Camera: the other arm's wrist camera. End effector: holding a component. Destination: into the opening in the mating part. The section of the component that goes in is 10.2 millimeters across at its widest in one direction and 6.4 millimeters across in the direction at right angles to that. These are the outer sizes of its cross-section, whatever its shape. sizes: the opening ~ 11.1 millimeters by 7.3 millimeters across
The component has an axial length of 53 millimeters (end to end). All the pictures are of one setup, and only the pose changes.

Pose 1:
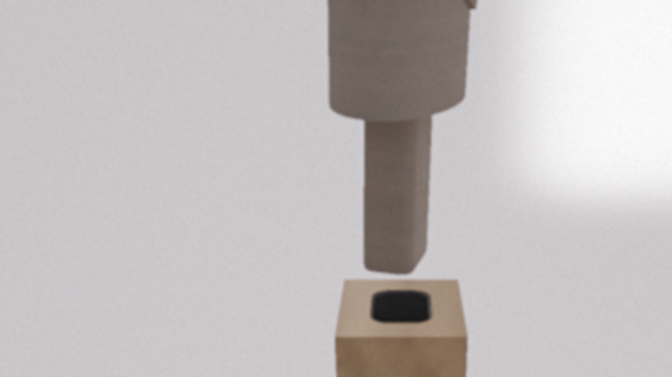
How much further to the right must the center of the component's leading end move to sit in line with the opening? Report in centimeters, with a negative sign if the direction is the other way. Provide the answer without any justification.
0.07
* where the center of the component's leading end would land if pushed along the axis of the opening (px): (395, 312)

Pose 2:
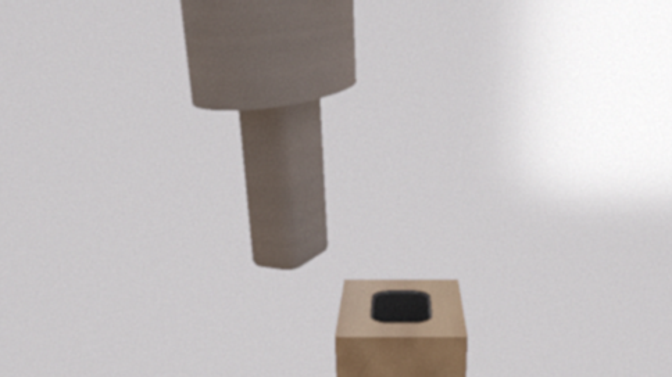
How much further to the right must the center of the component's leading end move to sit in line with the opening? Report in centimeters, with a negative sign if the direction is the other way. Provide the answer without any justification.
1.39
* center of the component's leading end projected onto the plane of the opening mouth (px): (294, 314)

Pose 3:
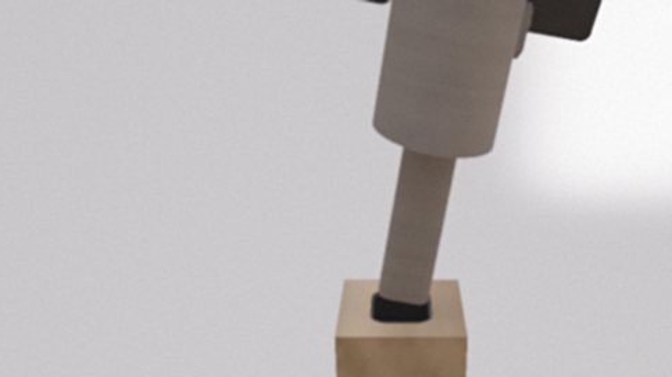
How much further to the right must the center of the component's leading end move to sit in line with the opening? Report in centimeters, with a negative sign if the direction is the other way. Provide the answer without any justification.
-0.03
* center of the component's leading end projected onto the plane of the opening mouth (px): (403, 310)

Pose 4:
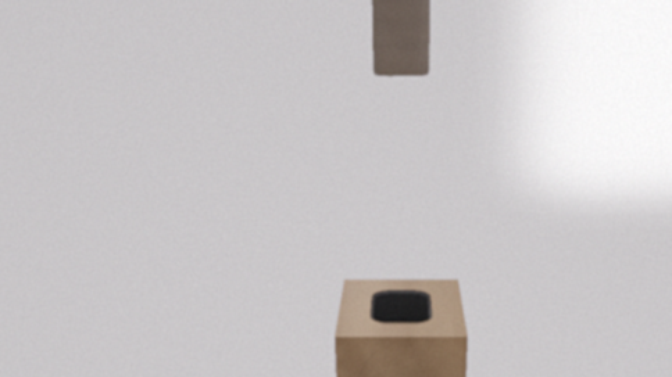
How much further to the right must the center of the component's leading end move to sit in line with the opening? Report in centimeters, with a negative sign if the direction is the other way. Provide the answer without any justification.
0.00
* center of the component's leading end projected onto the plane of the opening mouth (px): (401, 305)

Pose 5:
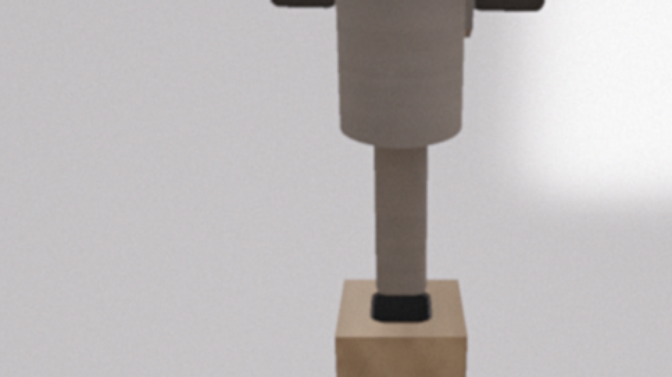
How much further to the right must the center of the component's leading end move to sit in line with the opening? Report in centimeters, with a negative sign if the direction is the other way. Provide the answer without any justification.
0.00
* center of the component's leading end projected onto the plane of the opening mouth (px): (401, 305)

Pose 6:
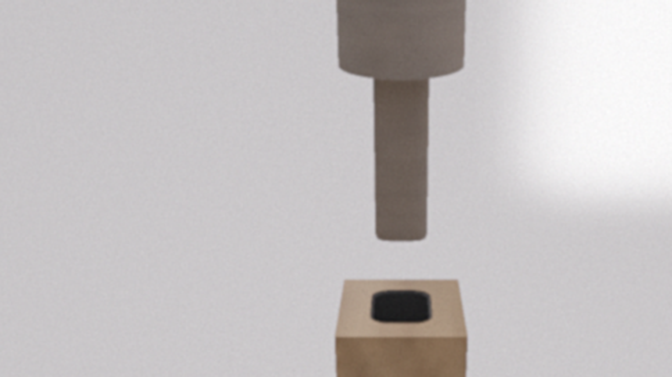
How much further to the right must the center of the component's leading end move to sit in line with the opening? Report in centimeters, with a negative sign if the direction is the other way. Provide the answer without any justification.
0.00
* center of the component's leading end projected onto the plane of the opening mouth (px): (401, 305)

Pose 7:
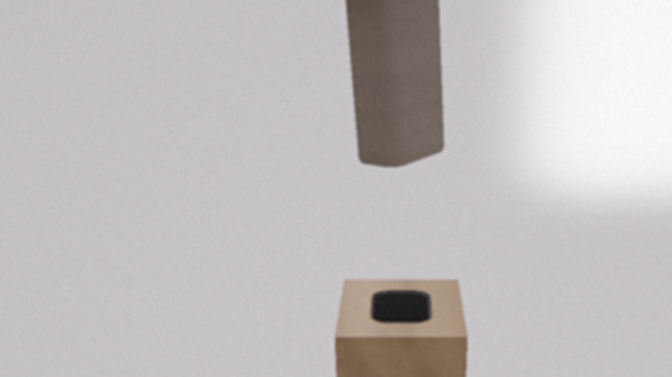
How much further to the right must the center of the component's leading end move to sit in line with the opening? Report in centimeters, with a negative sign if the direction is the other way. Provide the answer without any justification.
-0.01
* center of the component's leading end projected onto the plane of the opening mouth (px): (402, 320)

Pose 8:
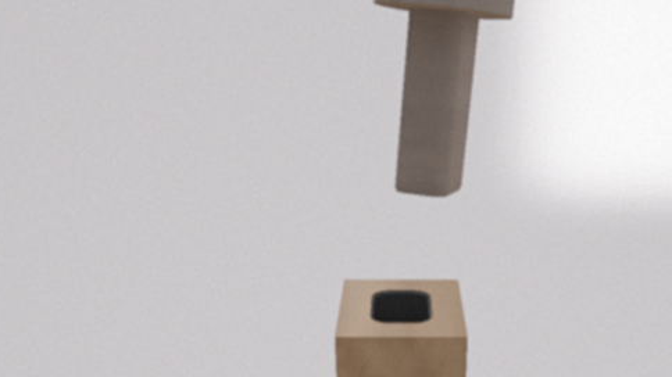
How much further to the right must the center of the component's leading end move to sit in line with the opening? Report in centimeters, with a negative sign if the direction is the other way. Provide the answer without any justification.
-0.34
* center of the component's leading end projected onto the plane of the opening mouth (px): (426, 315)
